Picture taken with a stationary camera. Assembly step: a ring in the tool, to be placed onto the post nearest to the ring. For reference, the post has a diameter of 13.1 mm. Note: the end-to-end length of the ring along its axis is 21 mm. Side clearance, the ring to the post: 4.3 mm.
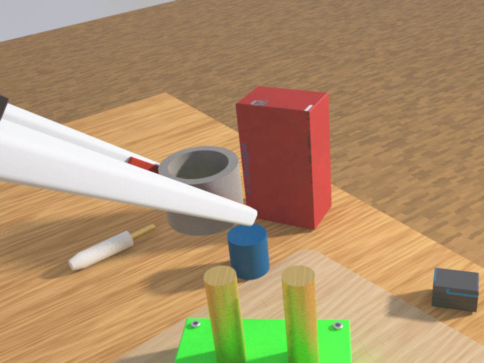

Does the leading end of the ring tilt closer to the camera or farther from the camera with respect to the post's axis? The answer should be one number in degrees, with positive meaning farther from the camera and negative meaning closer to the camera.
0
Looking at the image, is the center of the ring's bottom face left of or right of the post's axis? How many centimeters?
left, 0.2 cm
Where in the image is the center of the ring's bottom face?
(205, 214)
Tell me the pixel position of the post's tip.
(219, 275)
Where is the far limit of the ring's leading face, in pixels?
(203, 195)
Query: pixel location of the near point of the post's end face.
(221, 285)
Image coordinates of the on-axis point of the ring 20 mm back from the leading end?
(198, 167)
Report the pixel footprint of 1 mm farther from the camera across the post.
1.5
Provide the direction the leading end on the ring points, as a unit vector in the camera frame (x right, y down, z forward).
[0.09, 0.87, 0.49]
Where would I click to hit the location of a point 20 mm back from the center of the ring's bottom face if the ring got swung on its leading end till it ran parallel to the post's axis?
(198, 167)
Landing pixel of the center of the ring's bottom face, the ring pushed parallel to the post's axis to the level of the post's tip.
(215, 277)
